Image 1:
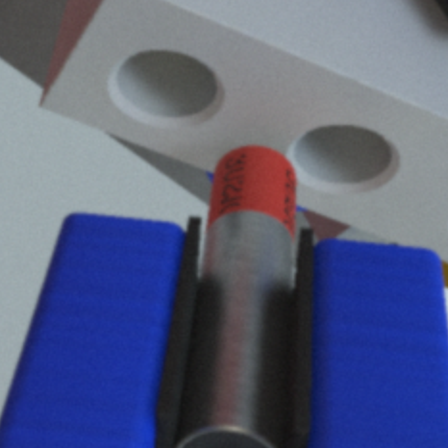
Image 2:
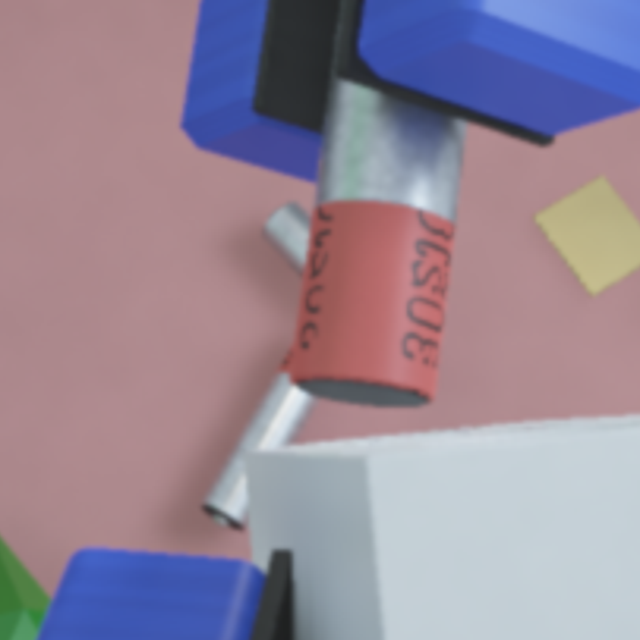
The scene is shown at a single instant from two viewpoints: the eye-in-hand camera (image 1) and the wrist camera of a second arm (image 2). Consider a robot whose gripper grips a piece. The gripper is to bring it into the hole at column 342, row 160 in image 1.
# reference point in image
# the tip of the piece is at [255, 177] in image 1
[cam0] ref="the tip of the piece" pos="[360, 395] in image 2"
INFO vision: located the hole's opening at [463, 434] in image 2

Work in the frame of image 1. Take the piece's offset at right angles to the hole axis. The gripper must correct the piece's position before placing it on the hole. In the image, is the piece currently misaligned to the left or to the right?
To the left
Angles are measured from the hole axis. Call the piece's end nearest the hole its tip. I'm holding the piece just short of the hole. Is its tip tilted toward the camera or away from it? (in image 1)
Away from the camera.
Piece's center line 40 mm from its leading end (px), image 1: [231, 432]
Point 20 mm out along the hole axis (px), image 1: [339, 298]
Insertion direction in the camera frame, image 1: [0.11, -0.73, 0.67]
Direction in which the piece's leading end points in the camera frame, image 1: [0.11, -0.53, 0.84]
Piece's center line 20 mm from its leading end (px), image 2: [395, 130]
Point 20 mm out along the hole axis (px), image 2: [432, 137]
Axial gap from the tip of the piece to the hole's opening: 3.4 mm
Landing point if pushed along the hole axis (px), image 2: [365, 442]
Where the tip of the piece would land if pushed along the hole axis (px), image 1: [257, 156]
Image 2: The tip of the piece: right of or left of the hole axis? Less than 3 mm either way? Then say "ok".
Left
